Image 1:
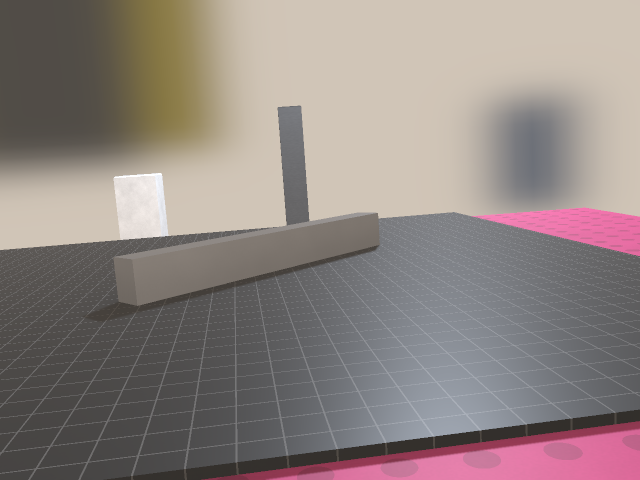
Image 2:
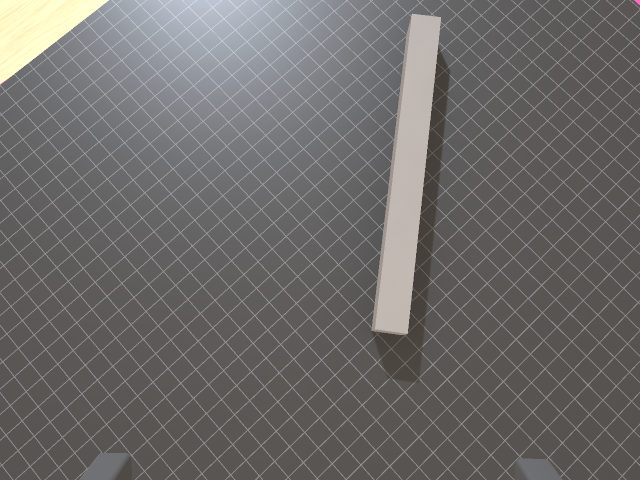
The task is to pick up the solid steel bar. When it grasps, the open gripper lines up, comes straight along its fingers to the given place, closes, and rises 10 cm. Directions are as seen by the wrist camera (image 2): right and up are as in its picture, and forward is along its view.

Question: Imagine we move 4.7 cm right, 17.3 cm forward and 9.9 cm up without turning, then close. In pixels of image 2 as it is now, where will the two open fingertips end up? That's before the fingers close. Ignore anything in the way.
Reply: (317, 170) and (489, 172)

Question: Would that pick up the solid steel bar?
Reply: Yes

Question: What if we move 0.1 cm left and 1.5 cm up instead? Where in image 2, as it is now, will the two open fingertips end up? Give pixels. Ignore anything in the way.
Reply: (127, 415) and (508, 420)

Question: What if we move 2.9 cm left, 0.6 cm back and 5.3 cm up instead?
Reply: (5, 267) and (403, 271)
